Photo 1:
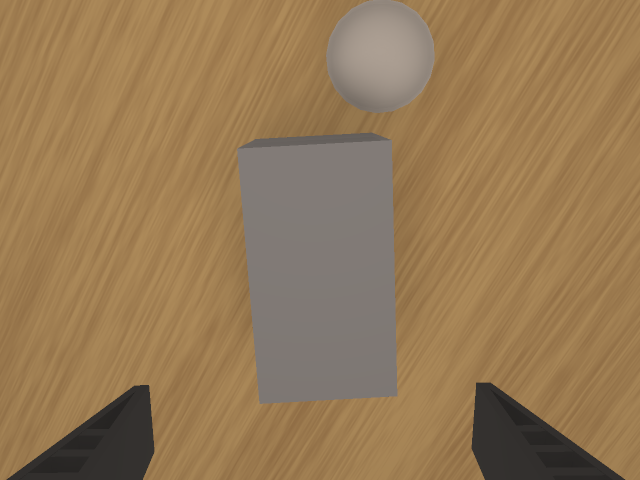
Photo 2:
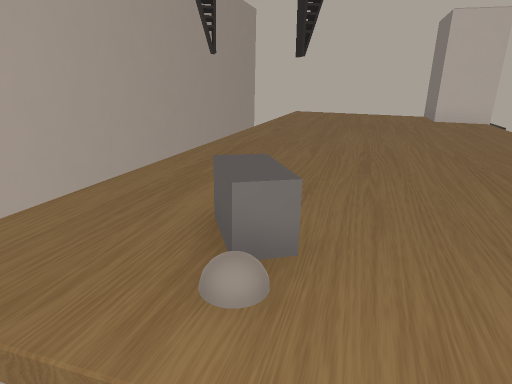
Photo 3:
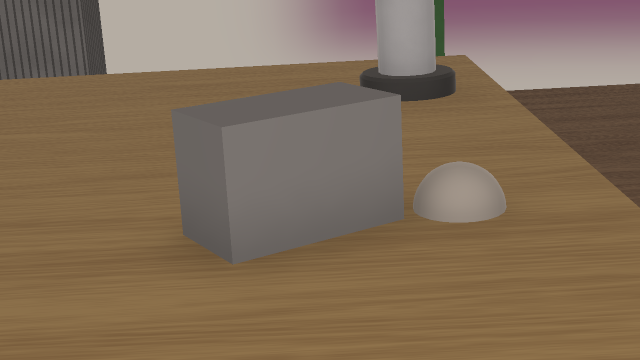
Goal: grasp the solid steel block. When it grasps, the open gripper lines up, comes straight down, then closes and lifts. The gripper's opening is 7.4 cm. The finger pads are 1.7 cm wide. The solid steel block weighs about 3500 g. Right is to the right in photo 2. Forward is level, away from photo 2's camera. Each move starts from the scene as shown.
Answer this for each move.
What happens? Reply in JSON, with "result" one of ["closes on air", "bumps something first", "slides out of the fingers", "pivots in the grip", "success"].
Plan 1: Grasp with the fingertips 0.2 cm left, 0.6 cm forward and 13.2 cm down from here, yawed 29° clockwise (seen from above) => {"result": "bumps something first"}
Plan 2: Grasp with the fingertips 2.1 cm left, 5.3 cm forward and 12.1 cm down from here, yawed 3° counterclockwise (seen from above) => {"result": "slides out of the fingers"}
